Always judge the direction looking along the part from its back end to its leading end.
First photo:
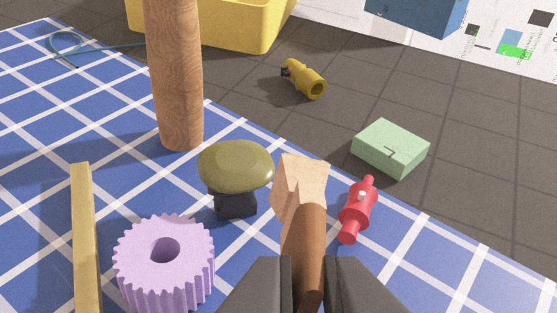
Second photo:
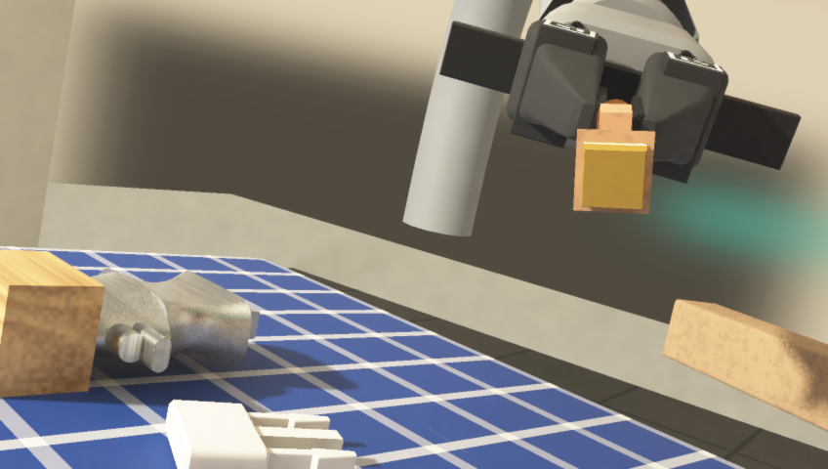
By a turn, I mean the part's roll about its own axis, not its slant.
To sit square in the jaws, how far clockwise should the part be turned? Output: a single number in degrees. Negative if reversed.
-14.3
